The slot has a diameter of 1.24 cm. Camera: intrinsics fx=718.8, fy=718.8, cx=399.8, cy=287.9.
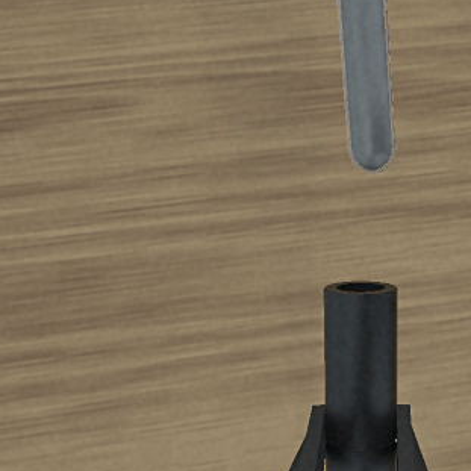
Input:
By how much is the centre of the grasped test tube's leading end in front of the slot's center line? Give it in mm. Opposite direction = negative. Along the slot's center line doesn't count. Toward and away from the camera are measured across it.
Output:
+3.1

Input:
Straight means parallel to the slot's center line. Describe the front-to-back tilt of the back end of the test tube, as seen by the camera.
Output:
Leaning toward the camera

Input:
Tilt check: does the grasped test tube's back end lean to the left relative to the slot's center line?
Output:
Yes
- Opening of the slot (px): [360, 287]
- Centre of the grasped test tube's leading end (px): [373, 173]
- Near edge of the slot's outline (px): [360, 292]
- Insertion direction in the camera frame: [-0.01, 0.98, 0.19]
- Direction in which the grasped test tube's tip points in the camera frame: [0.06, 0.96, 0.28]
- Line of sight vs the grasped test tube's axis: 83.1°
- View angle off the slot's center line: 79.3°

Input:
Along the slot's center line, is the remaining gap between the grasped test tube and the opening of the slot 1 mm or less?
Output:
No
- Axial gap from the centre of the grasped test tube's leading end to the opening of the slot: 28.7 mm
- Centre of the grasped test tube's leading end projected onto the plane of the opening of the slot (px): [373, 289]
